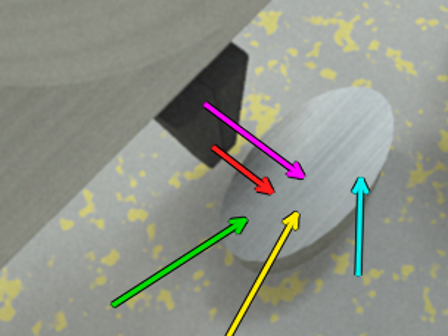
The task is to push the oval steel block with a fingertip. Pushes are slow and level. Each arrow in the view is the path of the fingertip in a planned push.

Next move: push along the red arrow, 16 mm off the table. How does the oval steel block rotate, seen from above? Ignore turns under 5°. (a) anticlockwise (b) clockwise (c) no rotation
a
